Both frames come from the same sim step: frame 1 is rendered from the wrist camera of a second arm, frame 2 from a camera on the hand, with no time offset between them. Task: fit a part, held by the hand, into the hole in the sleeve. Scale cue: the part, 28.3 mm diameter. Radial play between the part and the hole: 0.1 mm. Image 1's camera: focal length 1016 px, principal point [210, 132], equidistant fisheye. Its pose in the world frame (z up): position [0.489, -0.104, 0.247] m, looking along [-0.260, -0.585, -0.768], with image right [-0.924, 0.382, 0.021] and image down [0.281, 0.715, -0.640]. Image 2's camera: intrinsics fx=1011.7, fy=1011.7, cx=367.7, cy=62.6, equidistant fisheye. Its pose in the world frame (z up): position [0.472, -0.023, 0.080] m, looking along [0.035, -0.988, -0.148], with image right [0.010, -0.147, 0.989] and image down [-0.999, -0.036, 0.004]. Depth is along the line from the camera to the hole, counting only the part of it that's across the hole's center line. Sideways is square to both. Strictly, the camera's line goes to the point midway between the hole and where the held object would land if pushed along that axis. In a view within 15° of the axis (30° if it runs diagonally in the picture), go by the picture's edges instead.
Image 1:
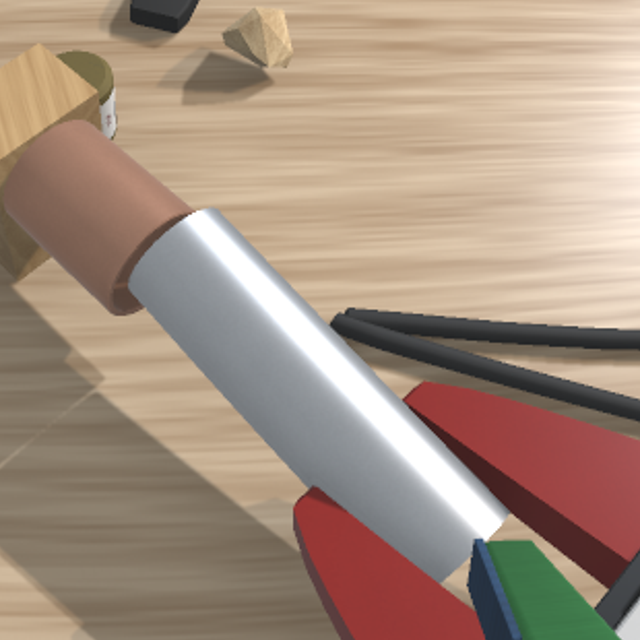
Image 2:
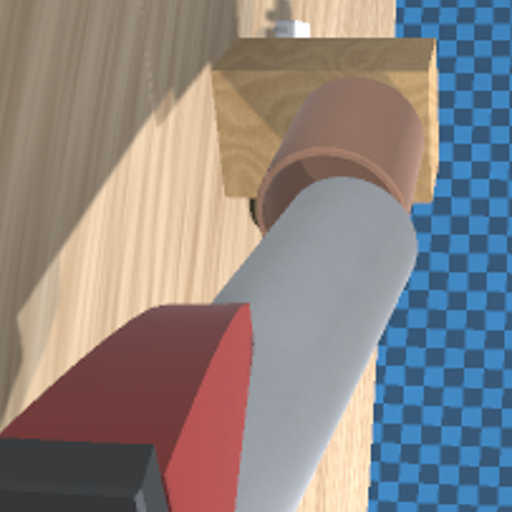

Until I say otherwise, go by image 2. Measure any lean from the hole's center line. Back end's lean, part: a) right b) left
b
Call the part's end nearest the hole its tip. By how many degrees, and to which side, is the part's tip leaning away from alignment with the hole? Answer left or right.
8 degrees, right
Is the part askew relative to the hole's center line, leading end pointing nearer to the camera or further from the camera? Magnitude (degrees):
1° further
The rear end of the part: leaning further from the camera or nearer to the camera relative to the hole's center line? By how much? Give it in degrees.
1° nearer
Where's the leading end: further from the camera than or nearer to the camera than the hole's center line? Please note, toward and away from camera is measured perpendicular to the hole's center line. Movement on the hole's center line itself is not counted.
further
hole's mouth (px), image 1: [157, 265]
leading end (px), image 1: [175, 251]
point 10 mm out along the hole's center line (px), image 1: [186, 291]
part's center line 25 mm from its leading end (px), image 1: [245, 327]
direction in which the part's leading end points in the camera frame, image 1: [-0.65, -0.66, 0.38]
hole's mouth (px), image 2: [329, 217]
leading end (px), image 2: [349, 240]
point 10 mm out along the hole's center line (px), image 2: [321, 242]
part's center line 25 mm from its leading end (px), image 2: [312, 299]
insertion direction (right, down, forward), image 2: [0.14, -0.35, 0.93]
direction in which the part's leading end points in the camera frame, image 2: [0.26, -0.28, 0.92]
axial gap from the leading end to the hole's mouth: 2 mm
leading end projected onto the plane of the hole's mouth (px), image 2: [351, 235]
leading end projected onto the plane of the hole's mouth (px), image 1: [169, 246]
